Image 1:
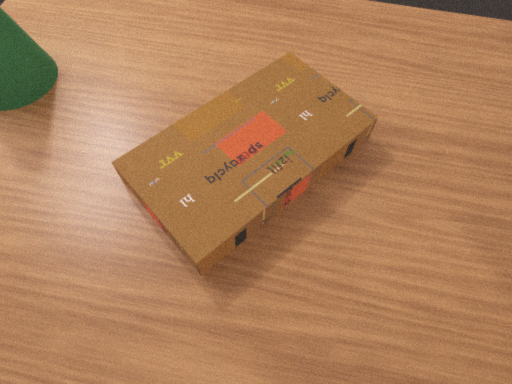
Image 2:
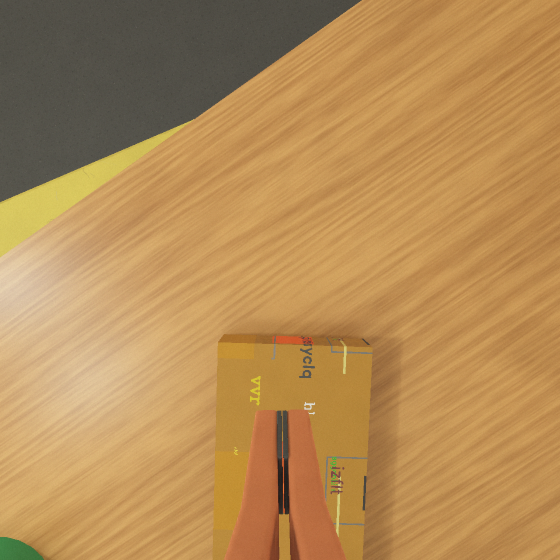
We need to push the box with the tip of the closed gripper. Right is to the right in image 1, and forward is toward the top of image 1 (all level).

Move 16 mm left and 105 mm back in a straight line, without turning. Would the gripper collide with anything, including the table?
No
